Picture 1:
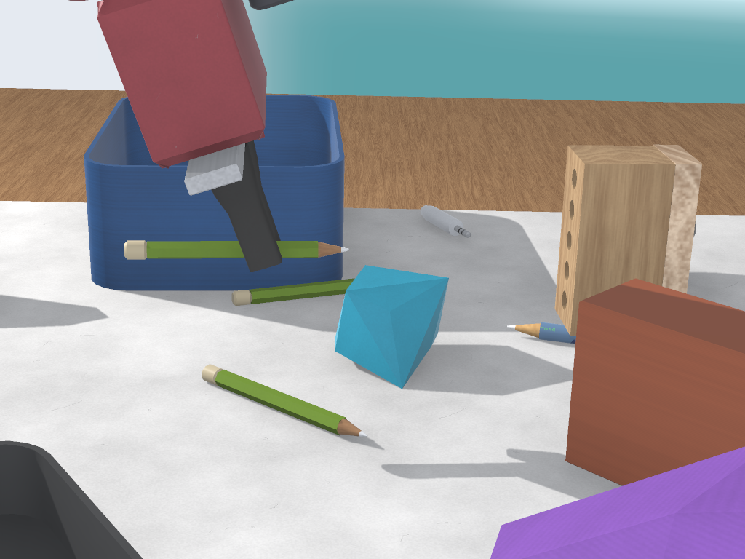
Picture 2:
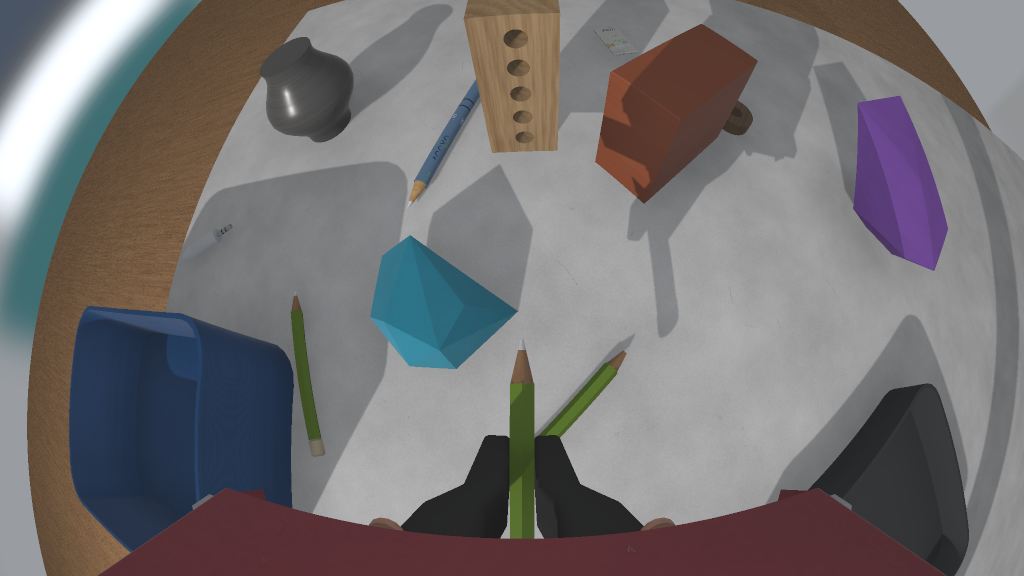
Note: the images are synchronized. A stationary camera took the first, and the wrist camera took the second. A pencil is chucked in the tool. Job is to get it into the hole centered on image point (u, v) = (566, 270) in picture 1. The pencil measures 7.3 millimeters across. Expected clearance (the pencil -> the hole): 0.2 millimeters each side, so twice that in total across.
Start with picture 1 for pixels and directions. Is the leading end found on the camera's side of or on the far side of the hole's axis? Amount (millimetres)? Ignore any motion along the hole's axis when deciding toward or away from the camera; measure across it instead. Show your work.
Picture 1: leading end at [348, 249], hole at [566, 270]
Picture 2: leading end at [522, 339], hole at [522, 117]
Let g be the gap along the axis, d the offset away from picture 1's camera, and s the offset downward in picture 1
s ≈ -8.6 mm
In picture 1 it looks 84.2 mm out along the axis: 0.97 g + 0.23 d = 84.2
In picture 2 it looks -0.3 mm across the axis (right is positive): -0.92 d + 0.39 s = -0.3
Solving: g = 87.6 mm, d = -3.3 mm
=> 3.3 mm to the camera's side
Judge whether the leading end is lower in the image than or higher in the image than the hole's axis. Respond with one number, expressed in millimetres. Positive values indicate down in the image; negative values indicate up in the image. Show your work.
Leading end at [348, 249], hole at [566, 270]
Gap along the axis ≈ 87.3 mm
Pushed straight in, it lands at [568, 249]
Its miss has a component of 21.7 px up in the image
Scale that way ≈ 2.52 px/mm
Offset = 21.7 / 2.52 = 8.6 mm
=> -8.6
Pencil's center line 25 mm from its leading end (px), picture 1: [284, 249]
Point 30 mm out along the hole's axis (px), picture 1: [492, 271]
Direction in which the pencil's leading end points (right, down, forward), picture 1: [1.00, 0.00, 0.08]
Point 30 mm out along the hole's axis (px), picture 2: [522, 178]
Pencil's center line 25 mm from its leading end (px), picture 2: [522, 432]
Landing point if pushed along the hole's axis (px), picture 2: [522, 100]
